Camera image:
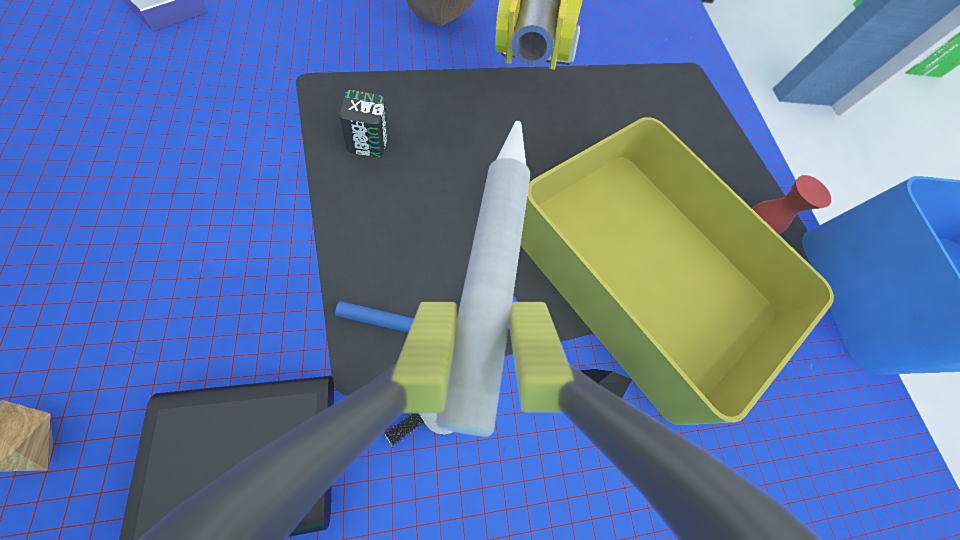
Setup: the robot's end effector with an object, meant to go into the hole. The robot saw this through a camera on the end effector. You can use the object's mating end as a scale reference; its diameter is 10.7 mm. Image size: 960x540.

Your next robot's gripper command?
It's lined up and straight, so guide it straight in.
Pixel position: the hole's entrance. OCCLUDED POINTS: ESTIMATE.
(532, 46)
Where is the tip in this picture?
(518, 123)
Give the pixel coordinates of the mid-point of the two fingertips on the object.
(483, 313)
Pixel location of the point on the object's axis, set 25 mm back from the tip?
(507, 180)
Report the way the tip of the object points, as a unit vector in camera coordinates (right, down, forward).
[0.16, -0.88, 0.45]
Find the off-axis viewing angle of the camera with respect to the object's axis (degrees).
42
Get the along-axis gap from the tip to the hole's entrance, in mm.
41
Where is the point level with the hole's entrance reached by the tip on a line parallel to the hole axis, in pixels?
(532, 46)
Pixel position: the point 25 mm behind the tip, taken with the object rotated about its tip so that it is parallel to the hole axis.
(506, 181)
